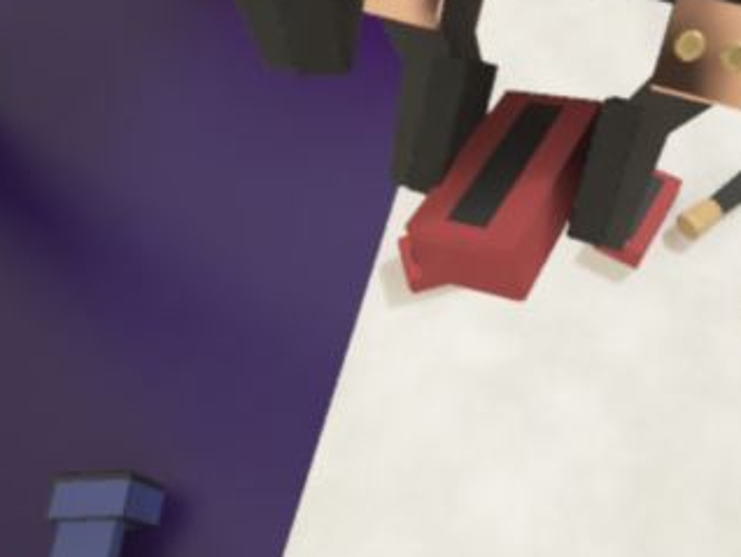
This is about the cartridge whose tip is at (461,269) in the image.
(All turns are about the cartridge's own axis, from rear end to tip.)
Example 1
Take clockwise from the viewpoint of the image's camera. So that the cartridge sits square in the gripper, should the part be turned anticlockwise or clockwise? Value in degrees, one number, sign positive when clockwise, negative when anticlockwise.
15
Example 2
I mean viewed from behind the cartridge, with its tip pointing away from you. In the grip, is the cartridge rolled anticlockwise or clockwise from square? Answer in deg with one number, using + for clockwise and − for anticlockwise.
15
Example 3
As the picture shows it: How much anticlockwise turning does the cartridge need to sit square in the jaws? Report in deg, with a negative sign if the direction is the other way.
-15
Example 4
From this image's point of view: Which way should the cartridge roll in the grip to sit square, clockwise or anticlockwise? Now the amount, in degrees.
clockwise, 15°
